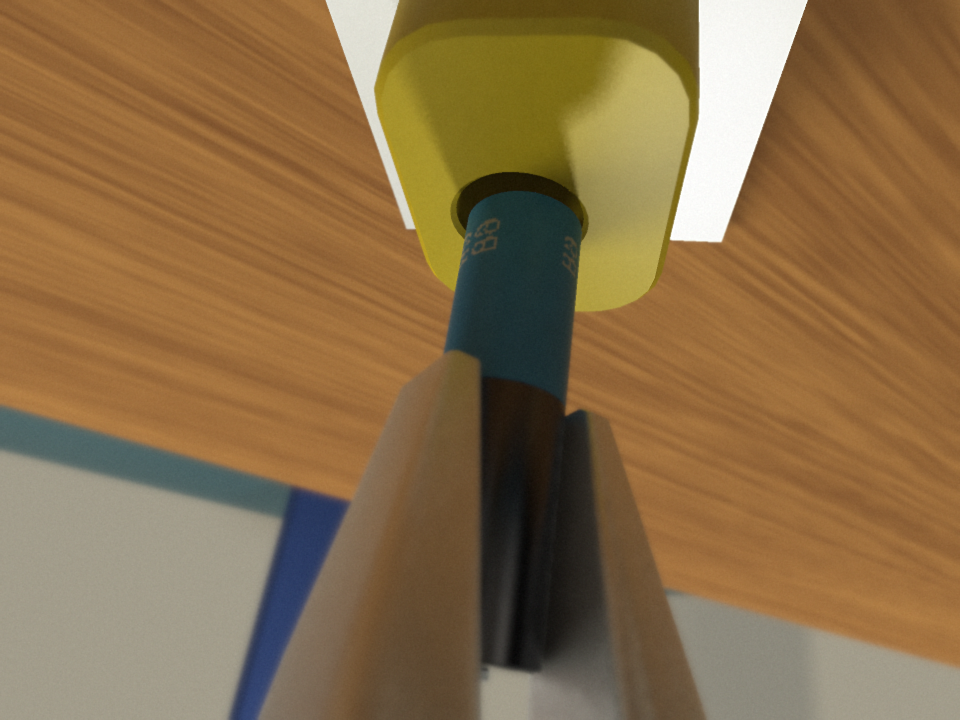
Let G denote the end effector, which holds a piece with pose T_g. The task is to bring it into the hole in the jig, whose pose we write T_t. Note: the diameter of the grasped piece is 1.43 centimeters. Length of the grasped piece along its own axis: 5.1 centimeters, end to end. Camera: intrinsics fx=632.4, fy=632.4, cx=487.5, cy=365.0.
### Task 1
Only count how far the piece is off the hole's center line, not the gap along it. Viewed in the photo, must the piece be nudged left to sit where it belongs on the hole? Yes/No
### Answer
Yes

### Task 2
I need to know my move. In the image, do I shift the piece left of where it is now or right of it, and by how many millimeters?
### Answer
Left of it, 0.8 mm

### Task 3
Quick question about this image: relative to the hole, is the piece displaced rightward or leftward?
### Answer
It's displaced rightward.
